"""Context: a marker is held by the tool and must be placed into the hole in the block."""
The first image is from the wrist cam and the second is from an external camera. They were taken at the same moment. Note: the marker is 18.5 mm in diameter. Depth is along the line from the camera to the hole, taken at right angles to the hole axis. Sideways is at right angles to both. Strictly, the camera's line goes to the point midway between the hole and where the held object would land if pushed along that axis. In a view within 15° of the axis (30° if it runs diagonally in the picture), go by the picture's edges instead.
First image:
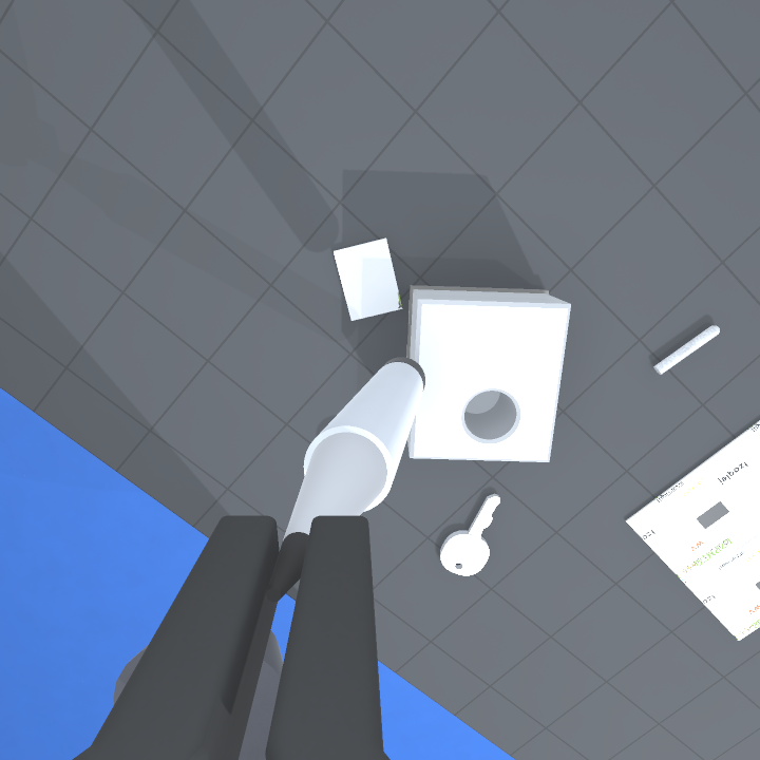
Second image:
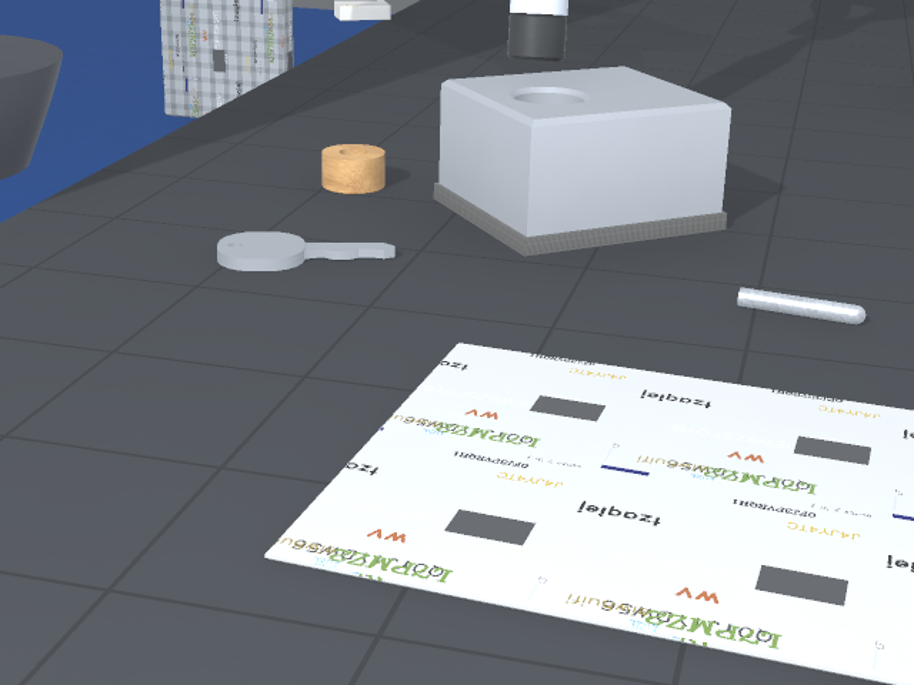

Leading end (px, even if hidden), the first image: (402, 379)
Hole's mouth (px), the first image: (491, 416)
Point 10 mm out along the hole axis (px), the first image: (496, 425)
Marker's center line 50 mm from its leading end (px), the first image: (384, 410)
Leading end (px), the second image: (535, 59)
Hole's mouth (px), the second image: (549, 95)
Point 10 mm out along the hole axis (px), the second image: (550, 62)
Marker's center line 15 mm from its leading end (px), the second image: (538, 12)
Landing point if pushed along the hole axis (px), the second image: (535, 68)
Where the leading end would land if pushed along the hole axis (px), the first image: (402, 377)

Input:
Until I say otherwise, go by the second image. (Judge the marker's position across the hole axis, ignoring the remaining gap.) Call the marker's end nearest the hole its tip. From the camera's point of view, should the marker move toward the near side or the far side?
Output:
Toward the near side.

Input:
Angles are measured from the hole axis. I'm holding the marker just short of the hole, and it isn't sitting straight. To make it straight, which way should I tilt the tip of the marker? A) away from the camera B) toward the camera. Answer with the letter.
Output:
A

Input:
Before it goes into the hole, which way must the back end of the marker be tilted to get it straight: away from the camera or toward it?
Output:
The back end must be tilted 10° toward the camera.
